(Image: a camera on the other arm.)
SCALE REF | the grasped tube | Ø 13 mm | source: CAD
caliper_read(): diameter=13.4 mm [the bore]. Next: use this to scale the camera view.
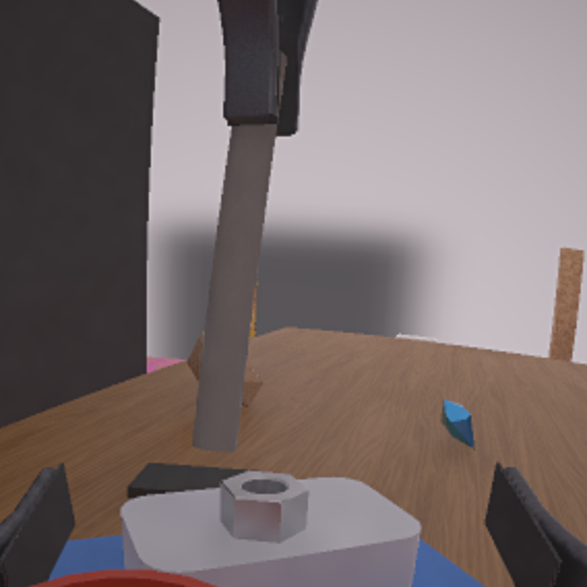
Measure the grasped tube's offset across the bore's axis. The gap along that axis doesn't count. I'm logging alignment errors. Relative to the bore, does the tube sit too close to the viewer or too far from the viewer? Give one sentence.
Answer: It sits too far from the viewer.
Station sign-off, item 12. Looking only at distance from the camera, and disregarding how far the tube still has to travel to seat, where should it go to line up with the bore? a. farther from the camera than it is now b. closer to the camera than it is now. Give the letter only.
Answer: b
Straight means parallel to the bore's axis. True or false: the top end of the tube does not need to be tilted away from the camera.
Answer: True
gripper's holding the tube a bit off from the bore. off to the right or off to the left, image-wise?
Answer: to the left
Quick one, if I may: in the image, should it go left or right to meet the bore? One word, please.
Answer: right
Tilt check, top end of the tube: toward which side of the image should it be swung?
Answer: Left
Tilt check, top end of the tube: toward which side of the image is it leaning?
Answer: Right
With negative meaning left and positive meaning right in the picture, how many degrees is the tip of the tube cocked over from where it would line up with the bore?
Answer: -5°
